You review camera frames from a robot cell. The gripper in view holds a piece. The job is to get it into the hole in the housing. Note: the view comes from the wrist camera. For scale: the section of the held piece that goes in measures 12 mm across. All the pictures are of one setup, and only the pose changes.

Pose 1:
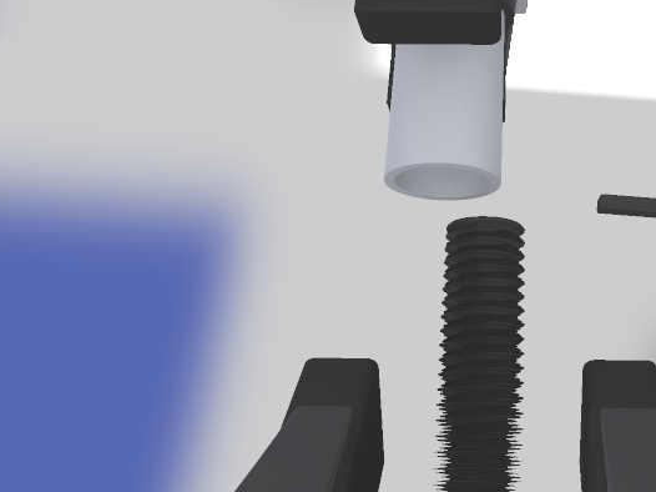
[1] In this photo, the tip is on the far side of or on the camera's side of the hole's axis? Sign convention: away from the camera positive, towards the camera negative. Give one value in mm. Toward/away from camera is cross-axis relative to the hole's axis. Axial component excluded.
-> 8.4
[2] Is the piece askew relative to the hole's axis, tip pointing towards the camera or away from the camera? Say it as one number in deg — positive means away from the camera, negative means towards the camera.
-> 0
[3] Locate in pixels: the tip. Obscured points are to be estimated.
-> [485, 226]
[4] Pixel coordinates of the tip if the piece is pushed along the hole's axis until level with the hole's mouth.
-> [486, 201]

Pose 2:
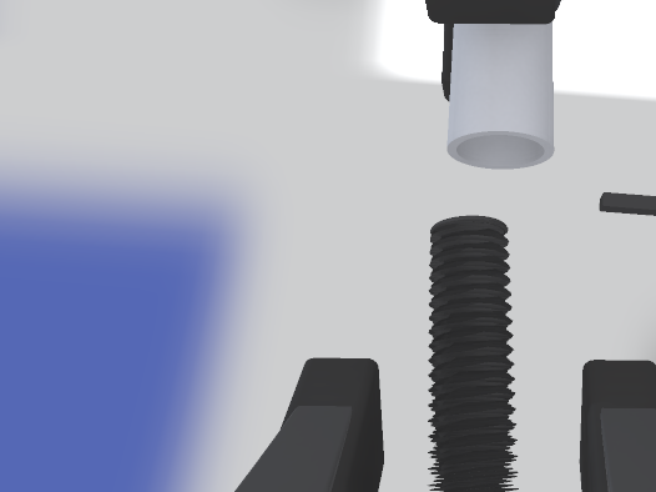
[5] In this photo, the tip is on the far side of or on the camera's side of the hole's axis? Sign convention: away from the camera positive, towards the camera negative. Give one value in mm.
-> 2.7
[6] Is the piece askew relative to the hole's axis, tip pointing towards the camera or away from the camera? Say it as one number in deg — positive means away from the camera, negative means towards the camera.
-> 3
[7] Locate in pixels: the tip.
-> [469, 227]
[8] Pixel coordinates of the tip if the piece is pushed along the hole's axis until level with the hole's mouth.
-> [471, 156]

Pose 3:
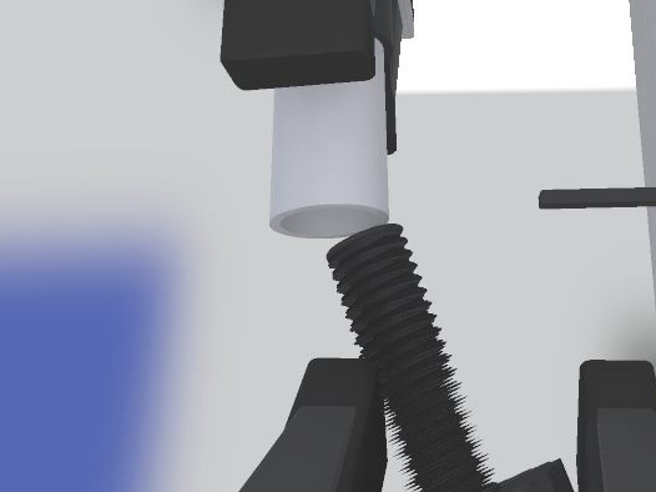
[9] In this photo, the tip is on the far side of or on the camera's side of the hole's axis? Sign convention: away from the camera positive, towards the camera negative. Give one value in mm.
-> 3.6
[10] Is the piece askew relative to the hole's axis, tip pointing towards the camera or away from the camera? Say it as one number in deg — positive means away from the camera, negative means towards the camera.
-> -1
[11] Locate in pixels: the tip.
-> [363, 240]
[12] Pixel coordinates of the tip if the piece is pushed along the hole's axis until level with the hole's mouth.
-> [363, 227]

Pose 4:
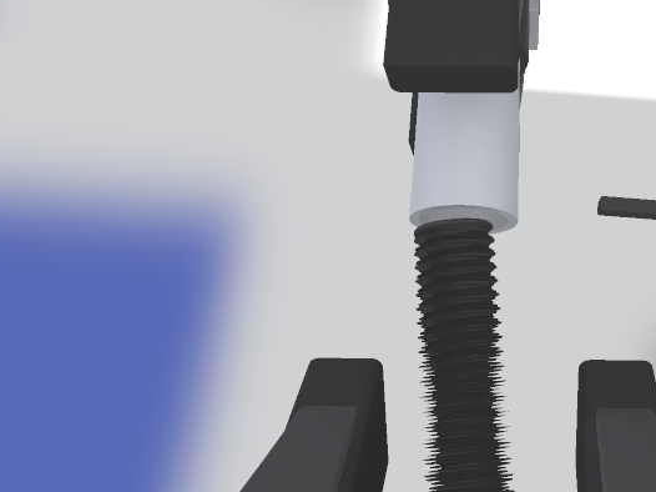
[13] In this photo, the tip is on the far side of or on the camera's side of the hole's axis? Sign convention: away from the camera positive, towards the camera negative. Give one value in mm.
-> -3.9
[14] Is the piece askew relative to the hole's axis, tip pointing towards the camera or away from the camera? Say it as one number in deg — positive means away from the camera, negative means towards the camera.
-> -3
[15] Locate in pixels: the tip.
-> [453, 226]
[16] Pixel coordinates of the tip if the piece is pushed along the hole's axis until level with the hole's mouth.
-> [454, 213]

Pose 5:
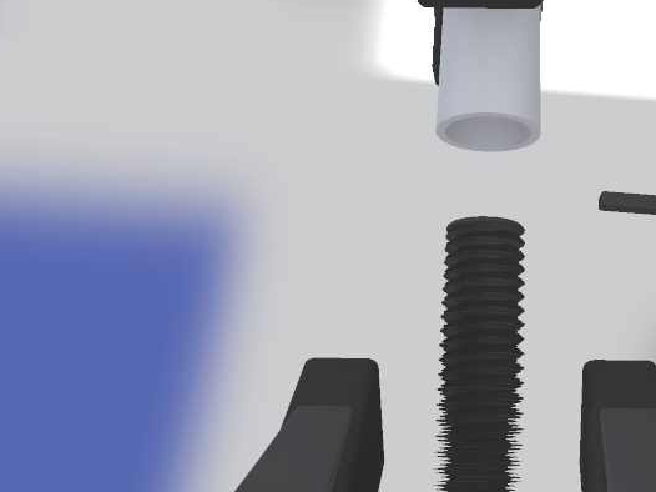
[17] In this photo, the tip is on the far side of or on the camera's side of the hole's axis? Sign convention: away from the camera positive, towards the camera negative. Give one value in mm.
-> 0.0
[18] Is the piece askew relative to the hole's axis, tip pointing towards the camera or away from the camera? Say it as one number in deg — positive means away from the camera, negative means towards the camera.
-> 0
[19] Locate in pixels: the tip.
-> [485, 226]
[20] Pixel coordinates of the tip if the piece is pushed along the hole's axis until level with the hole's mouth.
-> [488, 133]

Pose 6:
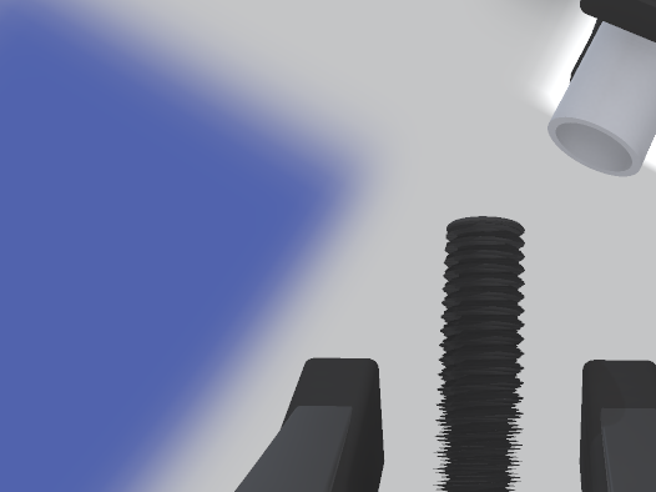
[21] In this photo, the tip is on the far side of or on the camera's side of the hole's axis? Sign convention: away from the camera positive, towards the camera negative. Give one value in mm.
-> -2.6
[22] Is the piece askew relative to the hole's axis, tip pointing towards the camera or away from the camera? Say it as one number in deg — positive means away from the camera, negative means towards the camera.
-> 0
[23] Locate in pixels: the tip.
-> [485, 226]
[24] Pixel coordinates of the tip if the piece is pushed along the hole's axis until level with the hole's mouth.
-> [545, 114]
